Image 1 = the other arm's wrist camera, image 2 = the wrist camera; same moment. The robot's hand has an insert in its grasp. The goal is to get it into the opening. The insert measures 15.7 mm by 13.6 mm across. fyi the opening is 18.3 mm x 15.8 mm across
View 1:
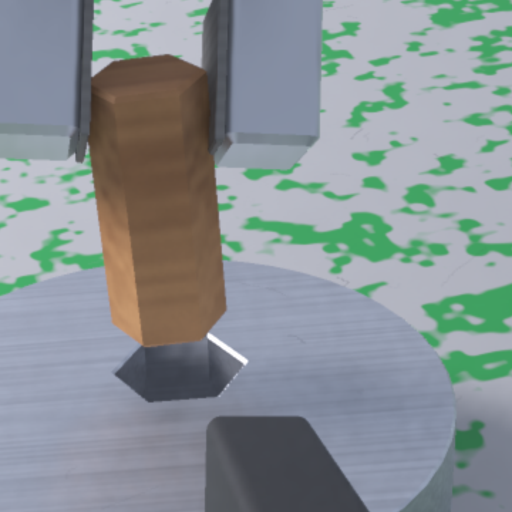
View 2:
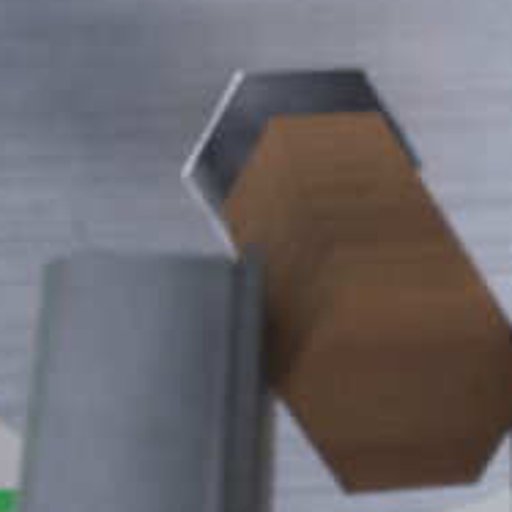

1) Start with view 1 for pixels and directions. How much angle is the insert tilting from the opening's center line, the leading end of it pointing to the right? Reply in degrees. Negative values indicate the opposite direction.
2
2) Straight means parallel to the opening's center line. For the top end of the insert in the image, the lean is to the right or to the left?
left
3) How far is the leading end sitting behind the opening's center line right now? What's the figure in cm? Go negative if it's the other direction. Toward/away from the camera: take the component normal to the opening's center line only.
0.0
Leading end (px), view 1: (169, 320)
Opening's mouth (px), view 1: (179, 366)
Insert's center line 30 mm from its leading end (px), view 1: (147, 116)
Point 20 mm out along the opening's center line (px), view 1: (171, 239)
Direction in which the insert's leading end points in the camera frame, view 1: [0.13, 0.85, 0.52]
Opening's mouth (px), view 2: (304, 170)
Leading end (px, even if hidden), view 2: (326, 200)
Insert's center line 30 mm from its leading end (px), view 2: (396, 353)
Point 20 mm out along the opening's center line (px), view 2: (332, 255)
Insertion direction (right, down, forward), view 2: [-0.14, -0.38, 0.91]
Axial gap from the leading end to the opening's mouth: 0.8 cm
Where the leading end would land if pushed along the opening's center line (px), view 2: (315, 170)
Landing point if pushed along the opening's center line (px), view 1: (172, 367)
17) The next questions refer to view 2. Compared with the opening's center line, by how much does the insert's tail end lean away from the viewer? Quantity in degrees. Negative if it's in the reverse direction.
1
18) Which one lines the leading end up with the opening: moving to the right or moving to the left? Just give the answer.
Left
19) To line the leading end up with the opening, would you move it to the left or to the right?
Left
